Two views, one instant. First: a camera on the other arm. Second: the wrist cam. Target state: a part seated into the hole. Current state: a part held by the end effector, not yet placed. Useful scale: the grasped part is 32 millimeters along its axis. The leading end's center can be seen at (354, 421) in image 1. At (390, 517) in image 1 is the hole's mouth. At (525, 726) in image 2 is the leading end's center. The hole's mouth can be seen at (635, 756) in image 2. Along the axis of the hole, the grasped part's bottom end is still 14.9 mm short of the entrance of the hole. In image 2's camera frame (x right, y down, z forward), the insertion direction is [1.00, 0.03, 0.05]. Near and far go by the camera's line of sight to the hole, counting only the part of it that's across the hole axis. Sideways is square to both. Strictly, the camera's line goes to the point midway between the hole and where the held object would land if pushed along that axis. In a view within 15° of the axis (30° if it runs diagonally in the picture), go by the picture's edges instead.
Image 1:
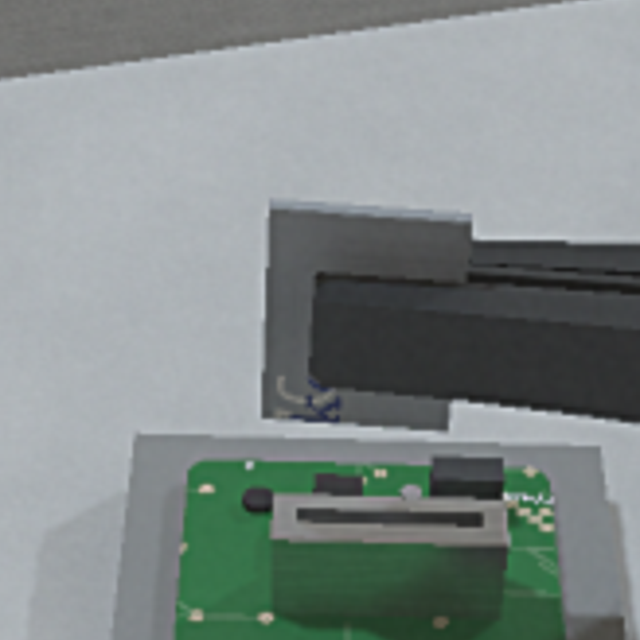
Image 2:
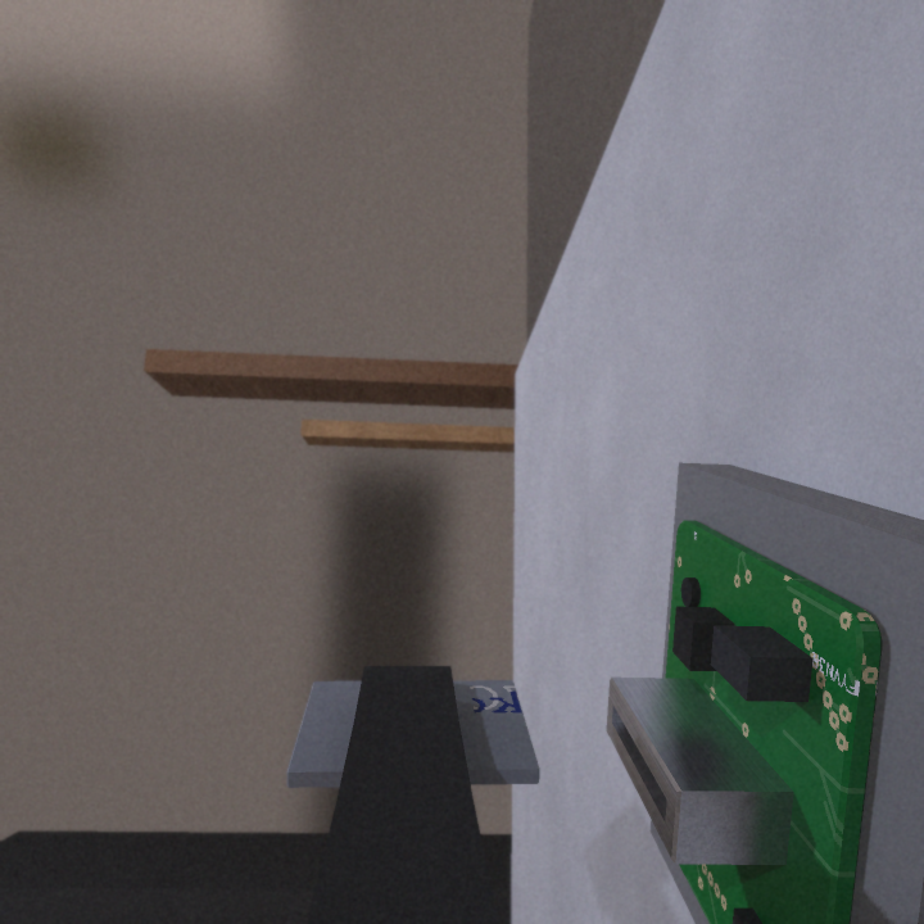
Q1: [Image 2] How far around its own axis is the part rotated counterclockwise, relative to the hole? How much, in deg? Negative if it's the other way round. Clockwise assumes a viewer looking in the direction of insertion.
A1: -2.6
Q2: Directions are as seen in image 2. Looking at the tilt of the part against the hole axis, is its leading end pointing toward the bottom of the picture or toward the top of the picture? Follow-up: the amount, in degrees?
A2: up, 1.3°
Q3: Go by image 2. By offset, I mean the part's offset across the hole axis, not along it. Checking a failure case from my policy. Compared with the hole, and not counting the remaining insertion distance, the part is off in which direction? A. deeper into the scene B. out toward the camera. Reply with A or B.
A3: A
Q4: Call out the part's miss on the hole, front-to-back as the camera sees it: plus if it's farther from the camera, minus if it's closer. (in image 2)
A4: +3.9 mm
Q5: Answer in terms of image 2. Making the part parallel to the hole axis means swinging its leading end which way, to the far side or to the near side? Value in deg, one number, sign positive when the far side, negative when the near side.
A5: -0.7
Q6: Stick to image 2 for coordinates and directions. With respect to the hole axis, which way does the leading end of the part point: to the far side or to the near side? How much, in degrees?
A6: far side, 0.7°
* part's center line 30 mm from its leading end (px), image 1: (370, 224)
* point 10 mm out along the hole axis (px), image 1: (393, 459)
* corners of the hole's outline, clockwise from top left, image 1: (296, 507), (483, 512), (484, 527), (296, 522)
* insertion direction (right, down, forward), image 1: [-0.02, 0.72, 0.70]
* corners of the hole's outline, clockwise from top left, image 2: (613, 704), (666, 799), (665, 822), (611, 722)
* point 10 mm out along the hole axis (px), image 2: (564, 755)
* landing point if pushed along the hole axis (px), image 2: (626, 727)
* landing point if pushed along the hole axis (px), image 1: (350, 509)
